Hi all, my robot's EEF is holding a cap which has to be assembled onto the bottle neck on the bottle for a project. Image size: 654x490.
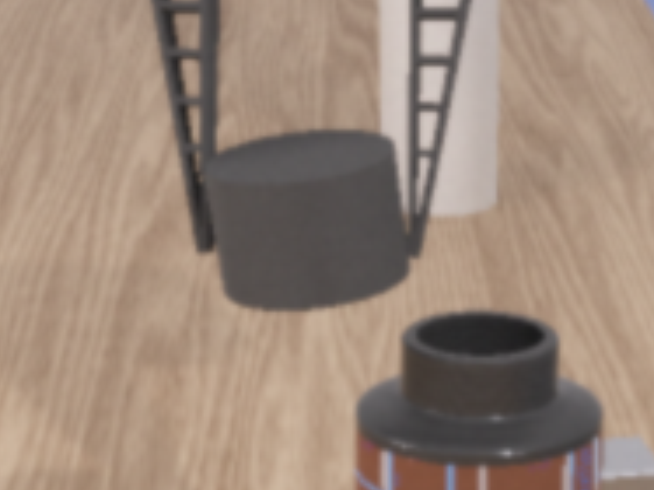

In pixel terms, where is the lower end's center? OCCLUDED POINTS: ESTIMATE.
(317, 279)
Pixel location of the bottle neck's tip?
(480, 334)
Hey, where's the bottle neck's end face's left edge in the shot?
(404, 334)
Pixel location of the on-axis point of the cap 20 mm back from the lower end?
(306, 198)
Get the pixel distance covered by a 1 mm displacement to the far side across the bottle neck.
1.4
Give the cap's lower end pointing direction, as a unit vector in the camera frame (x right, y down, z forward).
[0.08, 0.93, 0.36]
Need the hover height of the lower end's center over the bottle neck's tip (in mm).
13.6
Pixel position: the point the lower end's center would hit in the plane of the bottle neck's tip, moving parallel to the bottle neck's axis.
(318, 334)
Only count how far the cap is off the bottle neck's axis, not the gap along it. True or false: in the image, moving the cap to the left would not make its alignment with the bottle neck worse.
False
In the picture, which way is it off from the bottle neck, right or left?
left
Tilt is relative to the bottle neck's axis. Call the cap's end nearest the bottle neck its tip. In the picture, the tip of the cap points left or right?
right
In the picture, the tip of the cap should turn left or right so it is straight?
left
